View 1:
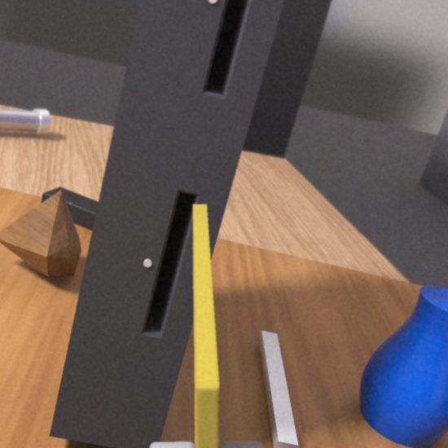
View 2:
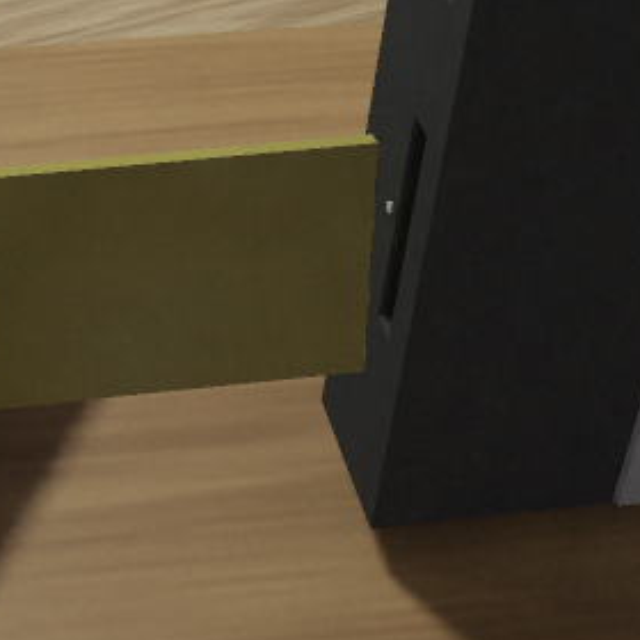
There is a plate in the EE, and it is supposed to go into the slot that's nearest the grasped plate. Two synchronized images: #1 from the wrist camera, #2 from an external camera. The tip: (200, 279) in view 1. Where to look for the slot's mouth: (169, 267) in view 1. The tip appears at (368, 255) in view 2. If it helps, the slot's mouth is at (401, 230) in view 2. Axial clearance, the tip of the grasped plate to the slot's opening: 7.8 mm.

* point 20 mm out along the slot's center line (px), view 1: (166, 305)
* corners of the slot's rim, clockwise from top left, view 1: (179, 192), (196, 196), (160, 336), (143, 333)
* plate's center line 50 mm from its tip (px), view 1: (204, 409)
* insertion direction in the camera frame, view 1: [-0.05, -0.36, 0.93]
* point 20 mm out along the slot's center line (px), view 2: (277, 242)
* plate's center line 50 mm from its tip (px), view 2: (47, 286)
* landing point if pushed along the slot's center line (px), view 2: (417, 250)
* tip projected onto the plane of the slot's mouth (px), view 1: (199, 265)

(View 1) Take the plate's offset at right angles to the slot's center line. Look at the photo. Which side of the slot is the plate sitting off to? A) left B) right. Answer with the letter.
B

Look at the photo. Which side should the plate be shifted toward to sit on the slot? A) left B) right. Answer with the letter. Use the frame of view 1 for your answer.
A

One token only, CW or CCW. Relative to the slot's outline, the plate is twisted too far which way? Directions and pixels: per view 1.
CCW

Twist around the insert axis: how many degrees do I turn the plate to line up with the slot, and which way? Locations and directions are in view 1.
14.2°, clockwise
